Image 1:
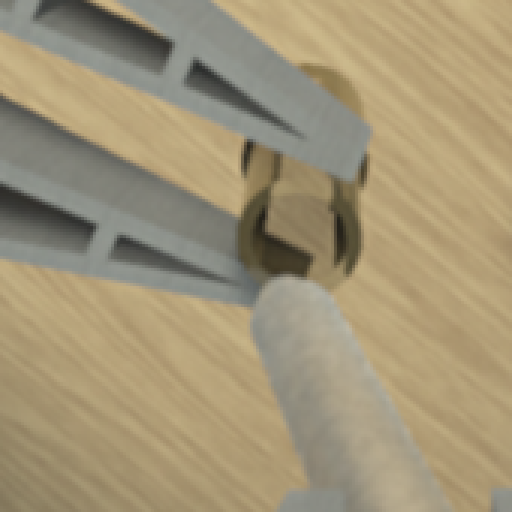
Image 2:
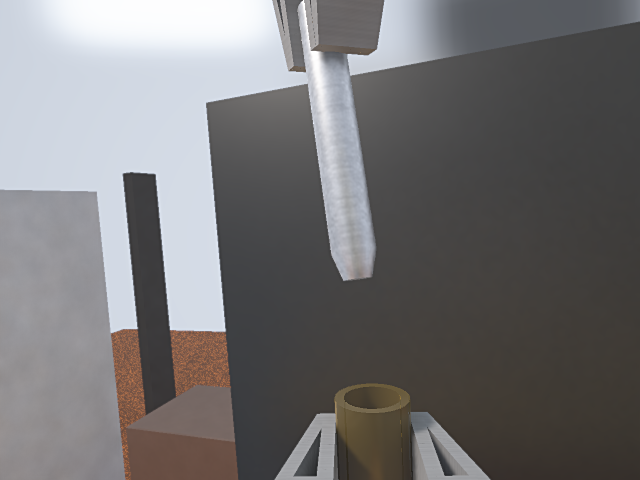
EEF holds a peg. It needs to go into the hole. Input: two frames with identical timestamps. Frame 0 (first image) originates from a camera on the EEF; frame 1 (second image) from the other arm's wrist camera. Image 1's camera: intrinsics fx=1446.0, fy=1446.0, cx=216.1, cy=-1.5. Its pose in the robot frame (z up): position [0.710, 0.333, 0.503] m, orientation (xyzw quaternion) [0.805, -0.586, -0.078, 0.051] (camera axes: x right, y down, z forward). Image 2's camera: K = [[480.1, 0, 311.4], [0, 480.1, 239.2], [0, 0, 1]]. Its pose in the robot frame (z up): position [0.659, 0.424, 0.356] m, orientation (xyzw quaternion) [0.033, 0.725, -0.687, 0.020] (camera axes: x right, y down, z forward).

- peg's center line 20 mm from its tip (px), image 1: (319, 375)
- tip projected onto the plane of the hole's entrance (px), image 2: (362, 400)
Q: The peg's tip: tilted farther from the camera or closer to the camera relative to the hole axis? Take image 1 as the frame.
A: farther
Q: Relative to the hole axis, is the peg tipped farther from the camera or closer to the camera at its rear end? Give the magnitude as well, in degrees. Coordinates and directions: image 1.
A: 2° closer
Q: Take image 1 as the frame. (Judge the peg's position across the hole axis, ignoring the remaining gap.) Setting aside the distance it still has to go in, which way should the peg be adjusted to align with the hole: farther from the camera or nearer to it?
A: Farther
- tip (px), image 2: (357, 278)
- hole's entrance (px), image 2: (372, 397)
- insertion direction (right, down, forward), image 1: [0.08, -0.20, 0.98]
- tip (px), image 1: (285, 302)
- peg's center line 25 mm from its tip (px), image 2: (342, 172)
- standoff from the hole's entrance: 28.2 mm
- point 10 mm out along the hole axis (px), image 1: (297, 266)
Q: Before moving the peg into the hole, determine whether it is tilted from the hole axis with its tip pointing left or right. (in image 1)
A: left
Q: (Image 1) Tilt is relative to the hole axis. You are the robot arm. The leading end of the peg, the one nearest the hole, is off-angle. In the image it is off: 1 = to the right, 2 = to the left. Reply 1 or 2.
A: 2
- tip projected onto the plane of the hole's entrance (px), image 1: (292, 219)
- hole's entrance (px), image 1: (299, 239)
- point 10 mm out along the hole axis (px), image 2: (370, 355)
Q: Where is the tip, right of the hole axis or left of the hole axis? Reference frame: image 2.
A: left
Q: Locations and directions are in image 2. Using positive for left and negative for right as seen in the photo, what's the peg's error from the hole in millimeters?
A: +2.2 mm
